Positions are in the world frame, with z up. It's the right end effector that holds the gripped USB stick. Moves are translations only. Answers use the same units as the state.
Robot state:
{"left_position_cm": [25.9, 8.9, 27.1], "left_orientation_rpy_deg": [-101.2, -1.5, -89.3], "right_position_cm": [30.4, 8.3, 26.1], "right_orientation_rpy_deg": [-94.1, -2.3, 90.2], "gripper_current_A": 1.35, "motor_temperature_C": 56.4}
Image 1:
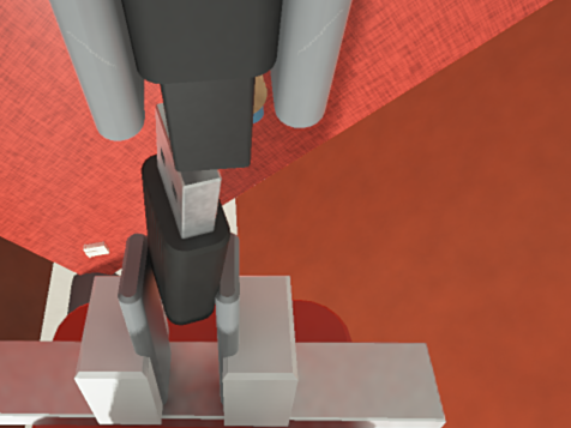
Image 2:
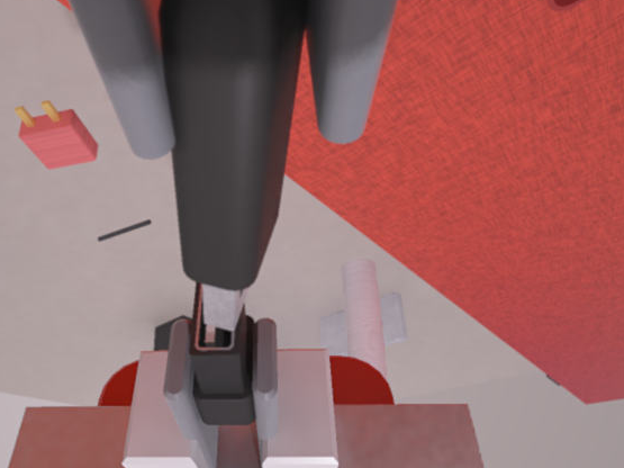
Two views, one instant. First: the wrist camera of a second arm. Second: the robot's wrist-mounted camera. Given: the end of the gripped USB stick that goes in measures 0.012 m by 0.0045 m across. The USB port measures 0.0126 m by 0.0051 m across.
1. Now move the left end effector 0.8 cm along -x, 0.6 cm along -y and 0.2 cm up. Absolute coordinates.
[25.1, 8.3, 27.3]
